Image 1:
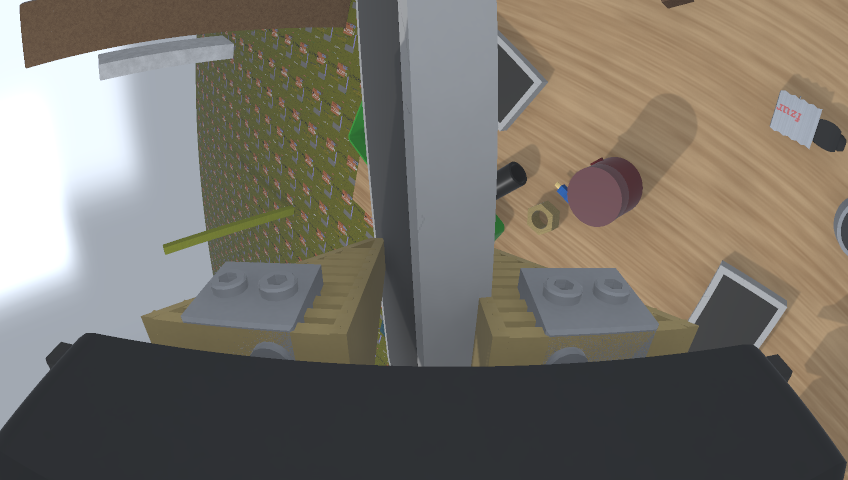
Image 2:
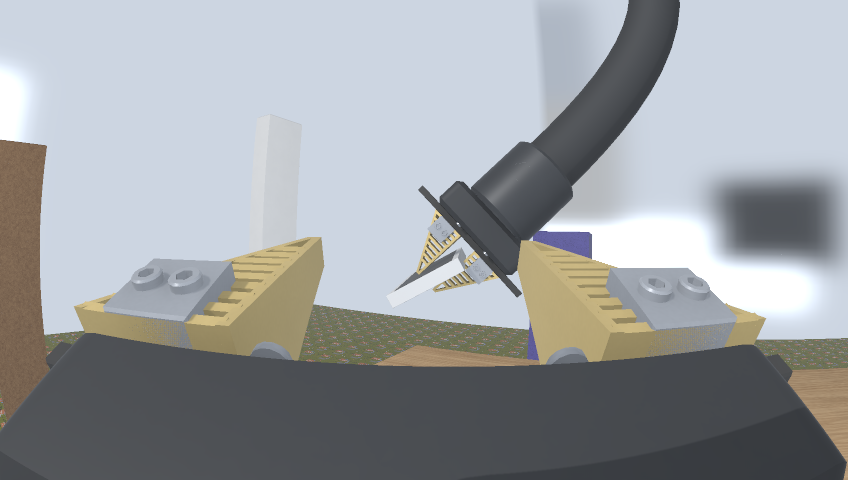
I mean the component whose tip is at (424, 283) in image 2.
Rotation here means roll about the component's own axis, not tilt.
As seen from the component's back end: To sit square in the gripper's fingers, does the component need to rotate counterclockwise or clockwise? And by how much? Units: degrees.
Clockwise, 14.2°
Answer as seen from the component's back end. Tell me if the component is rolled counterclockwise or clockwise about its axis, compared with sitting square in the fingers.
Counterclockwise
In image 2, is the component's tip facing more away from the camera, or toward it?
Toward
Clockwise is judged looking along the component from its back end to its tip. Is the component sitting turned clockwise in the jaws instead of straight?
No
